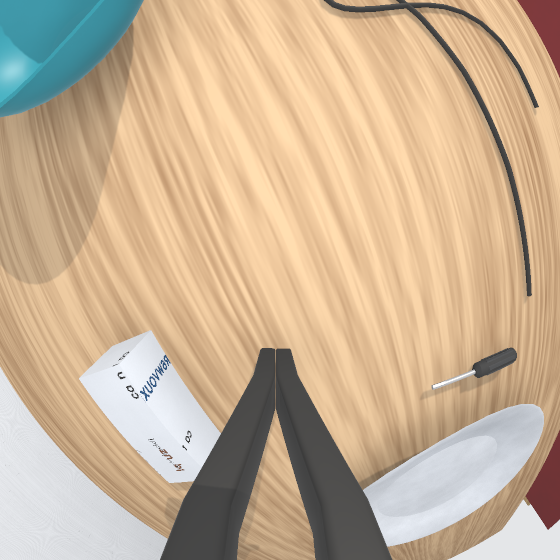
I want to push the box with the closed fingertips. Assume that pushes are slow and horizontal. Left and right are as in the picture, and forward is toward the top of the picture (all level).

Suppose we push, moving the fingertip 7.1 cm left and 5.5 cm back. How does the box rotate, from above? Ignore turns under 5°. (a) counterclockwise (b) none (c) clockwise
c

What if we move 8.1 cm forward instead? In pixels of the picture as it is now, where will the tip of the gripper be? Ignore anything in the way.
(274, 206)

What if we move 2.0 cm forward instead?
(275, 333)

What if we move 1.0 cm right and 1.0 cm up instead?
(296, 377)

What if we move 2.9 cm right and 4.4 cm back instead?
(322, 422)

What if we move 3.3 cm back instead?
(276, 412)

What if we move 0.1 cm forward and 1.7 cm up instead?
(275, 383)

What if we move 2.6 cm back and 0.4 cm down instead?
(275, 399)
